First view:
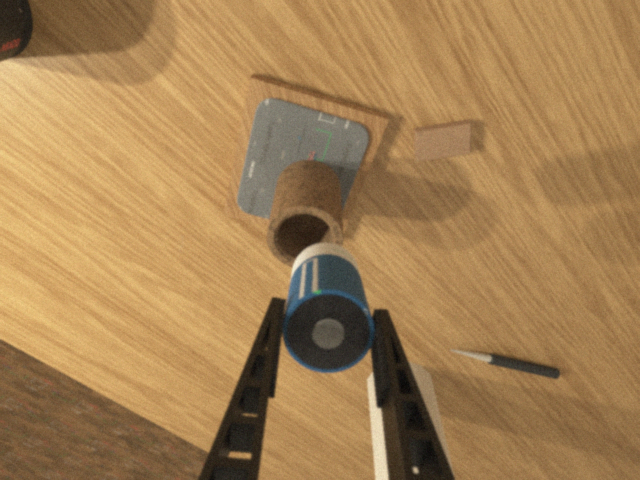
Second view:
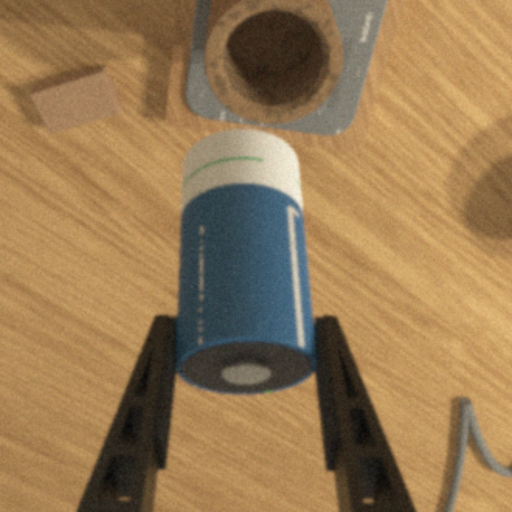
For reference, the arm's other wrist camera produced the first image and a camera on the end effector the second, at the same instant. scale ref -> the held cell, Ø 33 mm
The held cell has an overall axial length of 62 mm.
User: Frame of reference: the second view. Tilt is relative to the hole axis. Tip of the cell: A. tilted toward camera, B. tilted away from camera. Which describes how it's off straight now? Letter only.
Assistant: A

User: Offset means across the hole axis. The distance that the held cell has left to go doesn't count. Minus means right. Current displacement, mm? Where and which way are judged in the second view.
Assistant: 11.4 mm

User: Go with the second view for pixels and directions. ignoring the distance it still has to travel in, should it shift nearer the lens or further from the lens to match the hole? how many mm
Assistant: nearer the lens, 12.5 mm
